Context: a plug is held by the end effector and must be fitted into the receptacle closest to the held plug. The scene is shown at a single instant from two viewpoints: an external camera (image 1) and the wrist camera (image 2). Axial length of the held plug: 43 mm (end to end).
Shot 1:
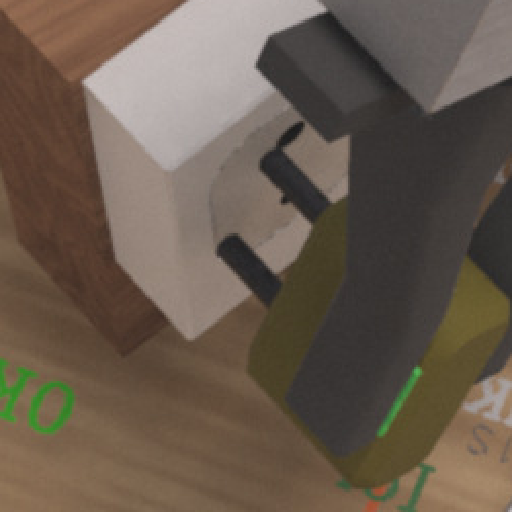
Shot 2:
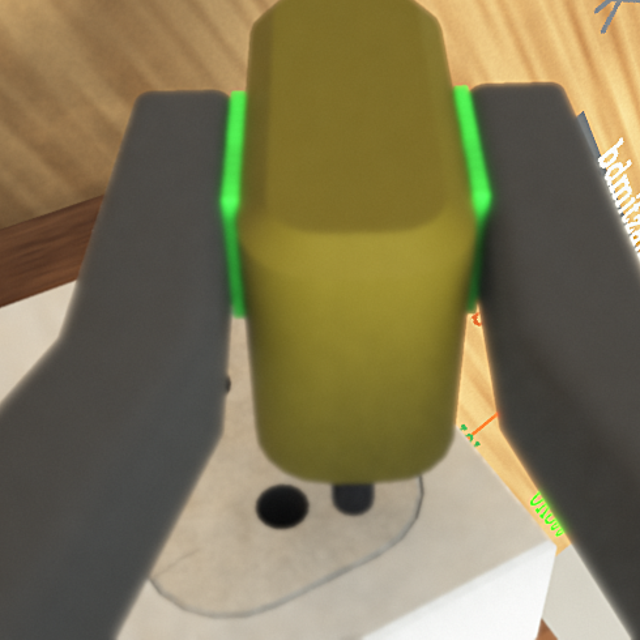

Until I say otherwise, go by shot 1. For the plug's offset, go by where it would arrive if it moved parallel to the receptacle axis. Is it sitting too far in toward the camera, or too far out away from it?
Too far in toward the camera

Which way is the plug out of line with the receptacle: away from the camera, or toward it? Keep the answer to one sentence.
It is out of line toward the camera.

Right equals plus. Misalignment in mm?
-8.6 mm

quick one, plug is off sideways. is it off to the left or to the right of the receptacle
to the left

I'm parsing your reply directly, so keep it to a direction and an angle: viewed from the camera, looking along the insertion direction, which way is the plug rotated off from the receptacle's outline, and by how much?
clockwise 28°

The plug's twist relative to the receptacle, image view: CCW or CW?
CW

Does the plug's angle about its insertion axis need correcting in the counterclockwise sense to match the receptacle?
Yes.
